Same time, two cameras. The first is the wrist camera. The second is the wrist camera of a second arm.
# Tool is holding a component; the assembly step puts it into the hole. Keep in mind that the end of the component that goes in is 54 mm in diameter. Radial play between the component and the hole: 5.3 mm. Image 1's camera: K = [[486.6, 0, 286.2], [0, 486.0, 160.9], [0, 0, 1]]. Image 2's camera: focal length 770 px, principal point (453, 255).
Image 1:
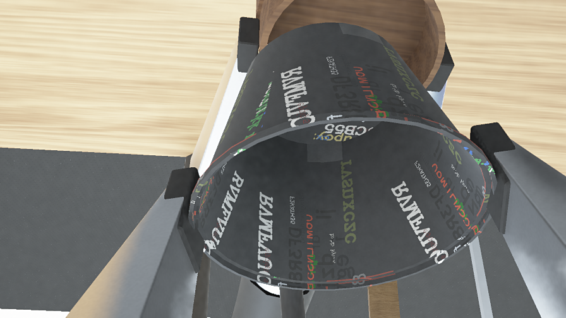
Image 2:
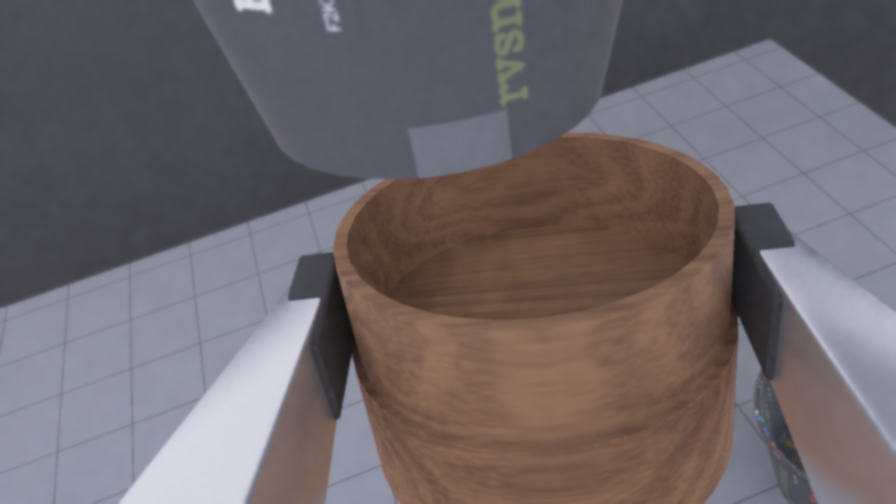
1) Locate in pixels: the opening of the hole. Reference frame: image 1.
(351, 58)
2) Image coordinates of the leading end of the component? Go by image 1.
(324, 90)
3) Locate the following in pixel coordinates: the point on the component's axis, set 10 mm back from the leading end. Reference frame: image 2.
(426, 36)
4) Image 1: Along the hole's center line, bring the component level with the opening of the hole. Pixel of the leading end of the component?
(318, 53)
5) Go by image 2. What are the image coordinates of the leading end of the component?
(435, 96)
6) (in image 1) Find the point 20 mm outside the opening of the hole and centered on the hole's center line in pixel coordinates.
(358, 91)
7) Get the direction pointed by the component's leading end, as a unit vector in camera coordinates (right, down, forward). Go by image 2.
[0.13, 0.81, 0.57]
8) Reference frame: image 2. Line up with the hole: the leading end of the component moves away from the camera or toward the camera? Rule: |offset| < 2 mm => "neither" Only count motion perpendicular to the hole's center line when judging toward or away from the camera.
neither
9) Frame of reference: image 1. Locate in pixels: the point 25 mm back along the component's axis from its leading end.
(331, 145)
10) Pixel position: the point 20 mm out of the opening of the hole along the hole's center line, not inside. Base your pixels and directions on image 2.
(514, 103)
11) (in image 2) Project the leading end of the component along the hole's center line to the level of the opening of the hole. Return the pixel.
(455, 217)
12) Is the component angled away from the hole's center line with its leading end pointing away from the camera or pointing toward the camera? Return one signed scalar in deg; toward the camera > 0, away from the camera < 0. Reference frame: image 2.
-4.2
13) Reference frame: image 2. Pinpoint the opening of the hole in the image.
(526, 210)
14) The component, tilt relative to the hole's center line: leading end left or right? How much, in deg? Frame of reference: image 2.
0.6° left
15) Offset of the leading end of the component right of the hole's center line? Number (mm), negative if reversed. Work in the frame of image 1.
-11.6
